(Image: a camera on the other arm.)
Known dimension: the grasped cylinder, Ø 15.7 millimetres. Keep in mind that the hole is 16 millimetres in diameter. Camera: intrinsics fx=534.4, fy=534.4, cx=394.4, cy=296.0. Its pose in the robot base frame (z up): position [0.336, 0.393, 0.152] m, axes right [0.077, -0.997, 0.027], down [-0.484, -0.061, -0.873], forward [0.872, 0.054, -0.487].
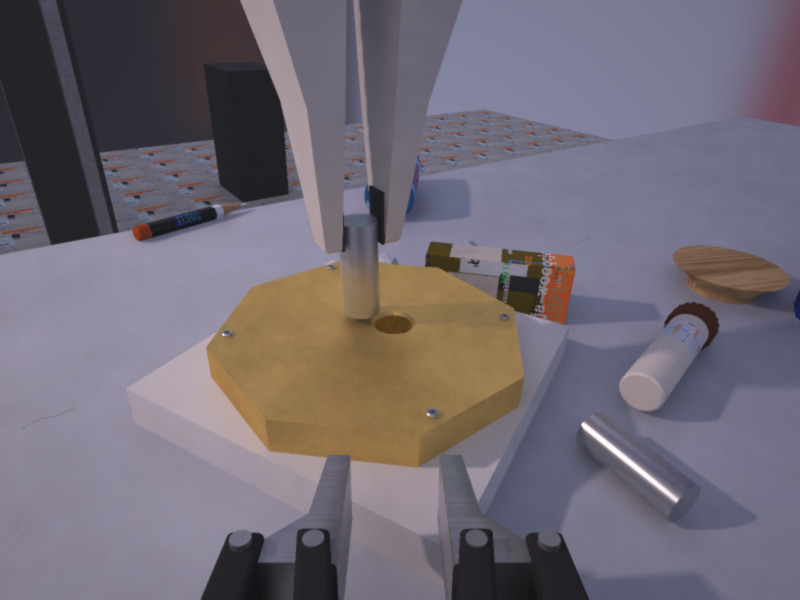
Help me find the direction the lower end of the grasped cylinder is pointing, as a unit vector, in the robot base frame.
[-0.02, -0.05, -1.00]
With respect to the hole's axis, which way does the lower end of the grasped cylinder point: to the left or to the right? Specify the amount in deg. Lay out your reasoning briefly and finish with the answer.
Lower end at (362, 309)
30 mm back along its center line: (358, 244)
If it were straight, that would be at (361, 245)
The difference has a component of 3.3 px to the left
At about 2.49 px/mm, that's 3.3 / 2.49 = 1.3 mm
Its back end leans asin(1.3 / 30) = 2° that way, so its lower end points to the right
Answer: 2° right
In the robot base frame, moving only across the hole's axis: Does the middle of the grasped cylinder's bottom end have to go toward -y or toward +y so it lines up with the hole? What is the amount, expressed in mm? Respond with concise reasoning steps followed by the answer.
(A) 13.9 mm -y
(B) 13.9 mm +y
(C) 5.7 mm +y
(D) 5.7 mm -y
Move to the right ≈ 13.5 mm, along [0.10, -1.00, 0.00]
Move away from the viewer ≈ -4.4 mm, along [1.00, 0.10, 0.00]
y: 13.5 × -1.0 + -4.4 × 0.1 = -13.9 mm
Answer: A
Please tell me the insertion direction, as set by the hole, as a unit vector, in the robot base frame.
[0.00, 0.00, -1.00]
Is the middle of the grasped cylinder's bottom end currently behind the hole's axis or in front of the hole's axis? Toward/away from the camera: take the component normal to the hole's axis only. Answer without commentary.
Behind
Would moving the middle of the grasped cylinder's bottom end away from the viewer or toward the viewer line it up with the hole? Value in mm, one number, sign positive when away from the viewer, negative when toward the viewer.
-4.4
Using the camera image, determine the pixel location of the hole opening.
(393, 322)
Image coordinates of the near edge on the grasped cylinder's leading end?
(361, 319)
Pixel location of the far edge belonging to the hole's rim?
(393, 312)
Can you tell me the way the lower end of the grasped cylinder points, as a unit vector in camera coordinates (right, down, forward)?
[0.02, 0.88, 0.47]
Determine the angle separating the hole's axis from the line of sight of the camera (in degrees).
58
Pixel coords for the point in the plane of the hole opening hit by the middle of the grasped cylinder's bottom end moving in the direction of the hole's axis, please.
(362, 316)
